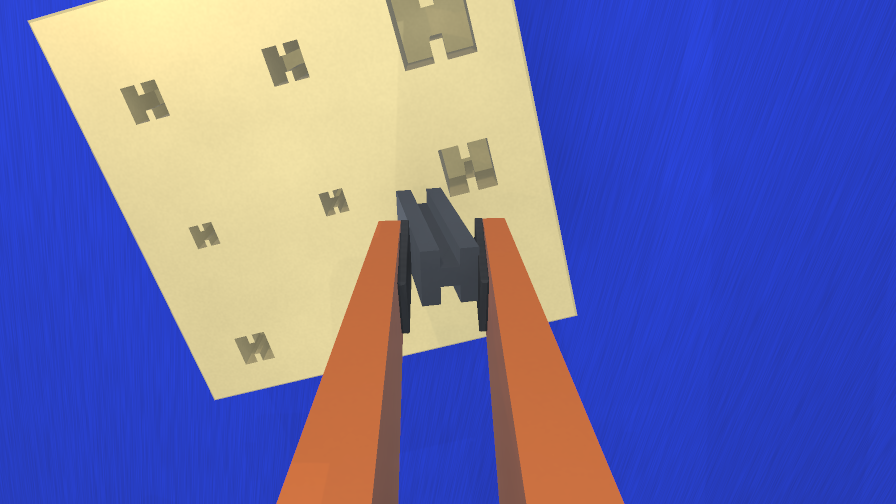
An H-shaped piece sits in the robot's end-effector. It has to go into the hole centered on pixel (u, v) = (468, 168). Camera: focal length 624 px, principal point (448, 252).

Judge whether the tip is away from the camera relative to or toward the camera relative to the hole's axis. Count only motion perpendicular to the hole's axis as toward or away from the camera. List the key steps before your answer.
Tip at (419, 210), hole at (468, 168)
Gap along the axis ≈ 6.3 mm
Pushed straight in, it lands at (419, 202)
Its miss has a component of 31.9 px away from the camera
Scale that way ≈ 3.99 px/mm
Offset = 31.9 / 3.99 = 8.0 mm
=> Away
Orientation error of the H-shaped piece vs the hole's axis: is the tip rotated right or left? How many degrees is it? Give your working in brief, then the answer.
Tip at (419, 210)
30 mm back along its center line: (441, 257)
If it were straight, that would be at (415, 263)
The difference has a component of 25.8 px right
At about 5.26 px/mm, that's 25.8 / 5.26 = 4.9 mm
Its rear end leans asin(4.9 / 30) = 9° that way, so its tip points left
=> Left, 9°
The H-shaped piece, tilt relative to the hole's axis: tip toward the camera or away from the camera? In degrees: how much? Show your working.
Tip at (419, 210)
30 mm back along its center line: (441, 257)
If it were straight, that would be at (415, 263)
The difference has a component of 3.4 px toward the camera
At about 4.81 px/mm, that's 3.4 / 4.81 = 0.7 mm
Its rear end leans asin(0.7 / 30) = 1° that way, so its tip points away from the camera
=> Away, 1°
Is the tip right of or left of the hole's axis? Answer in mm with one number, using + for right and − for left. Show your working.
Tip at (419, 210), hole at (468, 168)
Gap along the axis ≈ 6.3 mm
Pushed straight in, it lands at (419, 202)
Its miss has a component of 49.9 px left
Scale that way ≈ 4.15 px/mm
Offset = 49.9 / 4.15 = 12.0 mm
=> -12.0
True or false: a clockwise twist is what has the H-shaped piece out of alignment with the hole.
True
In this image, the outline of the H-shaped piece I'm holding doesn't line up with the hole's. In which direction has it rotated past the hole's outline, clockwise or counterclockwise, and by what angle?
Clockwise, 13°.
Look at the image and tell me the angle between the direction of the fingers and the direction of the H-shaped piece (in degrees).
20°
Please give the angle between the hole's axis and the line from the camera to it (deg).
16°
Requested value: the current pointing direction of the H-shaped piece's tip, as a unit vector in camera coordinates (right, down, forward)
[-0.18, -0.36, 0.92]
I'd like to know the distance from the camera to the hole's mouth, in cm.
15.0 cm
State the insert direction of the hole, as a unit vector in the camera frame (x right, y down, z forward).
[-0.02, -0.39, 0.92]
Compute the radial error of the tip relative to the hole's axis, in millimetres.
14.5 mm
